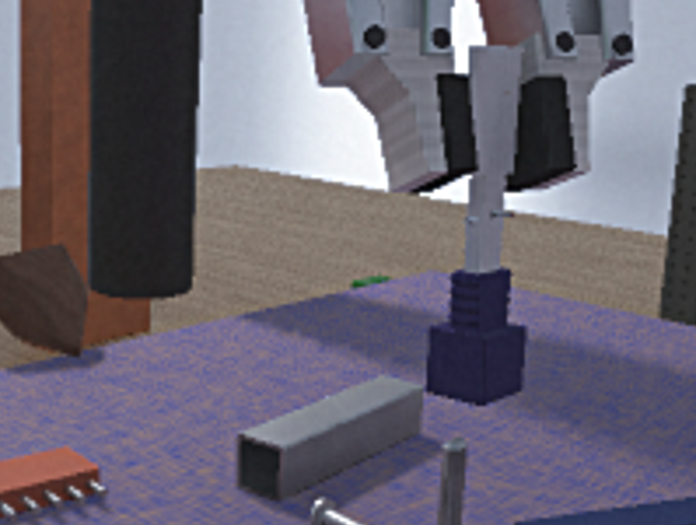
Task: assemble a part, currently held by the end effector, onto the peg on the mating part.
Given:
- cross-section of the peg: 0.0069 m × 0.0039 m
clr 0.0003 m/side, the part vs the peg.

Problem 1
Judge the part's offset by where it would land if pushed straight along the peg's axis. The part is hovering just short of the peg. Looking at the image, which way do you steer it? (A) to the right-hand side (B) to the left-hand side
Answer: B
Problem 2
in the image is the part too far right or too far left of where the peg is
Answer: too far right
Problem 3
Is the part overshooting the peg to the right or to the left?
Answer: right
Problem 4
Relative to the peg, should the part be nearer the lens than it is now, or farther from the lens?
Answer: Nearer
